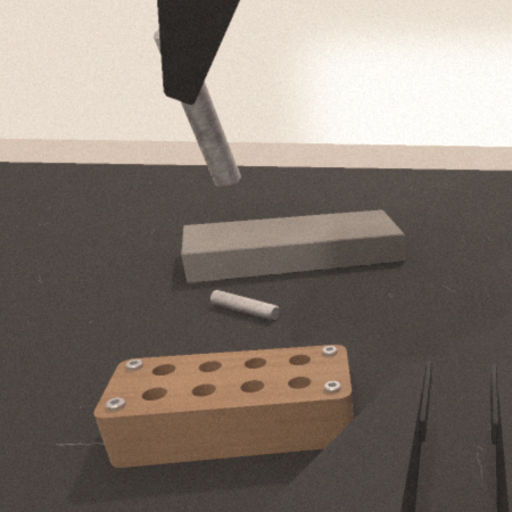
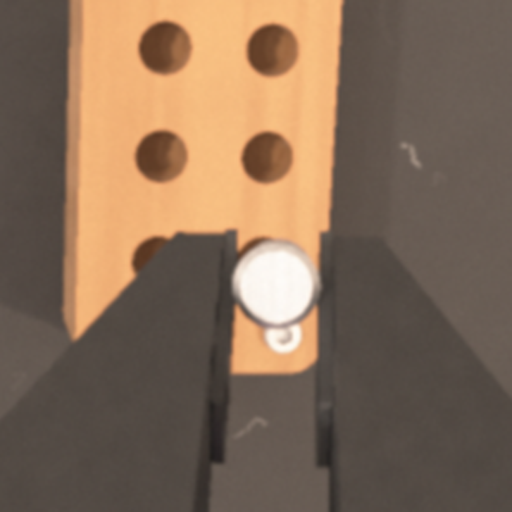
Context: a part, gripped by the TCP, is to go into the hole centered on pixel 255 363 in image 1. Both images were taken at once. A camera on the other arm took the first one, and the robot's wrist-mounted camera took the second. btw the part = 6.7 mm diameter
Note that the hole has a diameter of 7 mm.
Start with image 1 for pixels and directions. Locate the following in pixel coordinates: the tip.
[228, 182]

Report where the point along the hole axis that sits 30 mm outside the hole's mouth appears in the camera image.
[241, 274]

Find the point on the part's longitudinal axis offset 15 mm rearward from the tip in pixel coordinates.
[204, 122]

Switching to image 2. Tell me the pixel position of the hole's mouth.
[267, 157]

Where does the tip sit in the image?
[278, 273]

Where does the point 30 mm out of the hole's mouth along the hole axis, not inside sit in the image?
[320, 199]

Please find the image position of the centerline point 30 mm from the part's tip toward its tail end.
[276, 284]

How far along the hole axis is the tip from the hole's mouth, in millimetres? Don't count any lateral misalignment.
58.6 mm

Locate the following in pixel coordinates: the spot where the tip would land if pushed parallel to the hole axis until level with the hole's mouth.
[185, 172]

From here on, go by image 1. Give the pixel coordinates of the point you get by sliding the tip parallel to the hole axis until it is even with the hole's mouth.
[259, 380]

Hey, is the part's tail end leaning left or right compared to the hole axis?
left

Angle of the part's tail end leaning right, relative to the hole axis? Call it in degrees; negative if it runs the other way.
-12.4

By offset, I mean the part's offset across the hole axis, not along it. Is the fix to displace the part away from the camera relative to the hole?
Yes

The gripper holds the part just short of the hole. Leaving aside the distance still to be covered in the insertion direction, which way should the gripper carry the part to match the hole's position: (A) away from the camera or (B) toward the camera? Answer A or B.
A

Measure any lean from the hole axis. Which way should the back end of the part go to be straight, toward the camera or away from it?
Away from the camera, by 11.2°.

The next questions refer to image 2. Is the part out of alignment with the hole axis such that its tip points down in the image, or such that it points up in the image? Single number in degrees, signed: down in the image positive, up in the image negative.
+11.2

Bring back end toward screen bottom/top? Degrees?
Toward screen bottom, 11.2°

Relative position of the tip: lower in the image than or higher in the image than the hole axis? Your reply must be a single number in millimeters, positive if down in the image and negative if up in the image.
+1.6

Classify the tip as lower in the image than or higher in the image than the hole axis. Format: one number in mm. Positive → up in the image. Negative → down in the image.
-1.6
